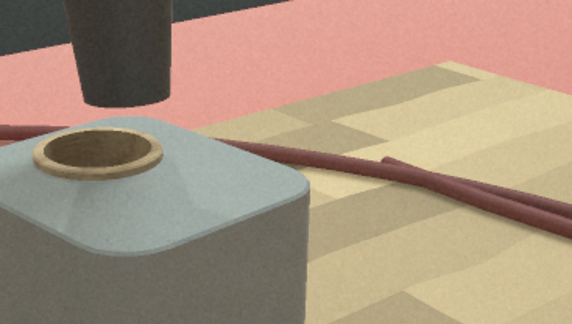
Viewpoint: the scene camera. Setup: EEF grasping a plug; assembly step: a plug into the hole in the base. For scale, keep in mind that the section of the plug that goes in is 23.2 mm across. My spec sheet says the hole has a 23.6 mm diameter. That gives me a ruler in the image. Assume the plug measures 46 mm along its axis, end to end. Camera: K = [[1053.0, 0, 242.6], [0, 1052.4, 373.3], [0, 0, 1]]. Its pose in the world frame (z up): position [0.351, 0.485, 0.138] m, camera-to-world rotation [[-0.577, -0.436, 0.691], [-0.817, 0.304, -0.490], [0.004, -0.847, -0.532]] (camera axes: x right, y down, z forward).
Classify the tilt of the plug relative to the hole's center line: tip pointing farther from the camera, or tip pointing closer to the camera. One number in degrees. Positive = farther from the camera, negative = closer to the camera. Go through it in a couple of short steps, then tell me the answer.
If it were straight, the plug would be seen about 73° from end-on
It's seen about 77° from end-on
Its upper end leans 77 - 73 = 4° farther from the camera, so its tip points closer to the camera
Answer: -4
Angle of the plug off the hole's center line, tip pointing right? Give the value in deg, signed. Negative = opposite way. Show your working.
Tip at (127, 97)
10 mm back along its center line: (122, 50)
If it were straight, that would be at (124, 51)
The difference has a component of 1.8 px left
At about 4.71 px/mm, that's 1.8 / 4.71 = 0.4 mm
Its upper end leans asin(0.4 / 10) = 2° that way, so its tip points right
Answer: 2
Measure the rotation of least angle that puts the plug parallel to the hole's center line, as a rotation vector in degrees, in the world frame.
[0, -5, 0]
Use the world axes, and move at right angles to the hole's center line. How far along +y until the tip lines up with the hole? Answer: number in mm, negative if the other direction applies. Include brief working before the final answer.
Move right ≈ -7.1 mm, along [-0.47, -0.88, 0.00]
Move farther from the camera ≈ -4.8 mm, along [0.88, -0.47, 0.00]
y: -7.1 × -0.88 + -4.8 × -0.47 = 8.5 mm
Answer: 8.5
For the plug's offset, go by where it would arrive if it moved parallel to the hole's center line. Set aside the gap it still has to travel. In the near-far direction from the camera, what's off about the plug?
It's too far from the camera.
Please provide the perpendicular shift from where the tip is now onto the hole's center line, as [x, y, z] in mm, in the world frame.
[-0.9, 8.5, 0.0]
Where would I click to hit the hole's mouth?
(97, 148)
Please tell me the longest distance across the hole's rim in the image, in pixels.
108 px
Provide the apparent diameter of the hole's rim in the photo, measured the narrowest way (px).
37 px
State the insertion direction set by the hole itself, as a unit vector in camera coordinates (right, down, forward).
[0.00, 0.85, 0.53]
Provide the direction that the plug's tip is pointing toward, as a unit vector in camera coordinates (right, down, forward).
[0.04, 0.88, 0.47]
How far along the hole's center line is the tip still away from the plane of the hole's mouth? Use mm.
9.5 mm
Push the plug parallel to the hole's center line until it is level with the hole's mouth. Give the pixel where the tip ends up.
(129, 139)
